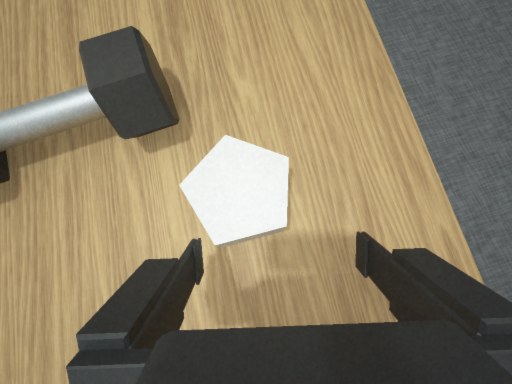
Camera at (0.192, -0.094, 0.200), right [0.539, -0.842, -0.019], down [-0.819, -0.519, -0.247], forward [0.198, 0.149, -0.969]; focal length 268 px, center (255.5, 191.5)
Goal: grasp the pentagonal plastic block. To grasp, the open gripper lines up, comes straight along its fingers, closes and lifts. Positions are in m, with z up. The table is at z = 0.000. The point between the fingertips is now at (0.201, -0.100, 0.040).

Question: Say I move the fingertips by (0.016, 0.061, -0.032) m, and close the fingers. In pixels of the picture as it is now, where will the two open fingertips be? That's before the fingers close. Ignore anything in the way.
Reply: (158, 192) and (277, 186)

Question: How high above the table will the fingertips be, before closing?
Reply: 0.008 m

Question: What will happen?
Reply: A finger hits the pentagonal plastic block on the way in.
